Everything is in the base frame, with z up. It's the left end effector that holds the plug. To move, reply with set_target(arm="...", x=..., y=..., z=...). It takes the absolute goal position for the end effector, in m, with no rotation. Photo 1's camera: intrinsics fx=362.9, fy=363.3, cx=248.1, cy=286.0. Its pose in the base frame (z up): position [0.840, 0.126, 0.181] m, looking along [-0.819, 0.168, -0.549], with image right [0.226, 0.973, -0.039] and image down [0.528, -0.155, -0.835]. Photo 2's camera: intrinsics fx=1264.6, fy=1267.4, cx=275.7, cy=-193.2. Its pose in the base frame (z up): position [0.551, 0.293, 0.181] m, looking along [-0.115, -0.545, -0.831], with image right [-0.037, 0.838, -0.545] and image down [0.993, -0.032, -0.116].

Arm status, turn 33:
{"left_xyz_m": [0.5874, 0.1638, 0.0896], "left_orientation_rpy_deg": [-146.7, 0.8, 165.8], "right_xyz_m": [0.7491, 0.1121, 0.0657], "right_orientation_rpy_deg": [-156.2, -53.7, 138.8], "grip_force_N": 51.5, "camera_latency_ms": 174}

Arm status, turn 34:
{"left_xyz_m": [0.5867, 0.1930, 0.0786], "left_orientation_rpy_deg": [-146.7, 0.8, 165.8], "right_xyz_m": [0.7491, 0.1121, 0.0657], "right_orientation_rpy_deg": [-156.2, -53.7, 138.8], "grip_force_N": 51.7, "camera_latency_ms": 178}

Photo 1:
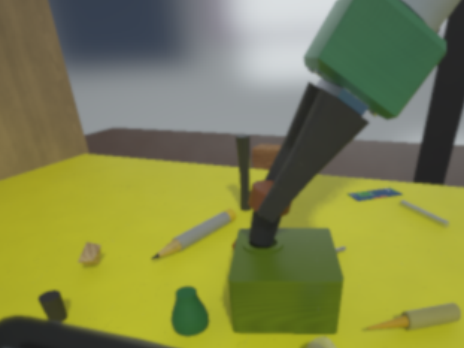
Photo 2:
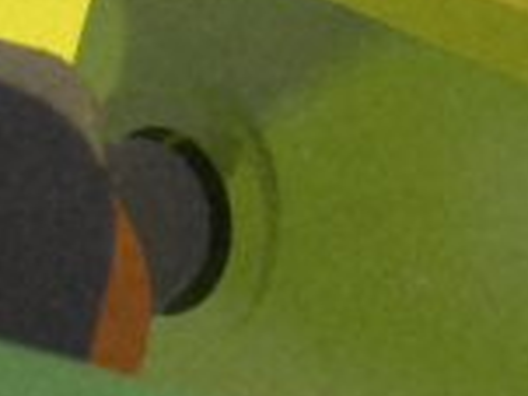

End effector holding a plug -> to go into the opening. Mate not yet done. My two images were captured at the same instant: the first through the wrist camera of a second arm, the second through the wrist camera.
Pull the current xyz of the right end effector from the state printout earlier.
[0.7491, 0.1121, 0.0657]
